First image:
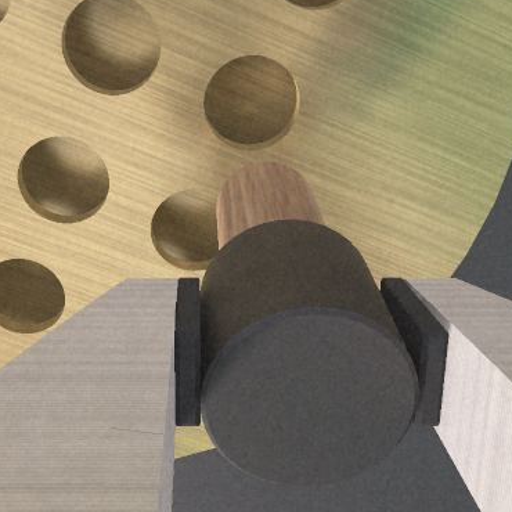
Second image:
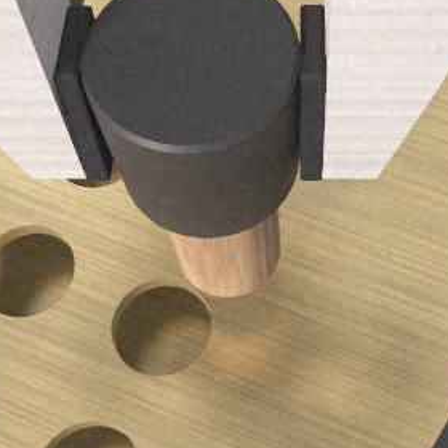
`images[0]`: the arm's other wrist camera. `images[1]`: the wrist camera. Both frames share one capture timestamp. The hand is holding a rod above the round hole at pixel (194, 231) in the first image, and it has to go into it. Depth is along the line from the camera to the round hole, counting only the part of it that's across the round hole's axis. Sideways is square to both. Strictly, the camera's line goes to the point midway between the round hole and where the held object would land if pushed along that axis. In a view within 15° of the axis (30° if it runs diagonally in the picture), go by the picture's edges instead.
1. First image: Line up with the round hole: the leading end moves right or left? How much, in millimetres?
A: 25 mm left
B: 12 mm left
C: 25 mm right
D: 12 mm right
B

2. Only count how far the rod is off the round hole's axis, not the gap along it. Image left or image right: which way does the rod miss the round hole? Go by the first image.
Image right

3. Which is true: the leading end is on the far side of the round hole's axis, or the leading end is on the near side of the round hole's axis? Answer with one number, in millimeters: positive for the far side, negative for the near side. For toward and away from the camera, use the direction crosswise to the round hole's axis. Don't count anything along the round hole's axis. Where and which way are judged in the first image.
-7

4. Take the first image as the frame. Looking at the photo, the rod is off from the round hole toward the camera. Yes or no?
Yes

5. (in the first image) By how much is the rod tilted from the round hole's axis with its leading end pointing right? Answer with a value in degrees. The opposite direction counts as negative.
0.0

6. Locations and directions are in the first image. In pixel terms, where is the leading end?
(265, 208)

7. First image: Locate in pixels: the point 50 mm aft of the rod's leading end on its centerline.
(309, 403)

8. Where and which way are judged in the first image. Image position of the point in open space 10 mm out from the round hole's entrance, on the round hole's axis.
(194, 255)

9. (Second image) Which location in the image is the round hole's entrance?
(161, 326)

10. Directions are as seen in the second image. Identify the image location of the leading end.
(228, 247)

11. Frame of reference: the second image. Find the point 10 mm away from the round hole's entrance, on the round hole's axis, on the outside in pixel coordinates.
(151, 306)

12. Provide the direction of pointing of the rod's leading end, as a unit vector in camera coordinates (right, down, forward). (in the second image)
[0.01, 0.43, 0.90]

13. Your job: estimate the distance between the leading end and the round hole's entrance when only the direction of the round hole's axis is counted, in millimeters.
11 mm

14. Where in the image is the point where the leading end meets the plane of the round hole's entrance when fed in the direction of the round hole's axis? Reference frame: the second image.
(233, 273)

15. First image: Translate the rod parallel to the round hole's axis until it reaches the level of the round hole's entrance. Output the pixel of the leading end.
(259, 183)

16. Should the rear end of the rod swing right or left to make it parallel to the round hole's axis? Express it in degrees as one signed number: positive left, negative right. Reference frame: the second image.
0.0
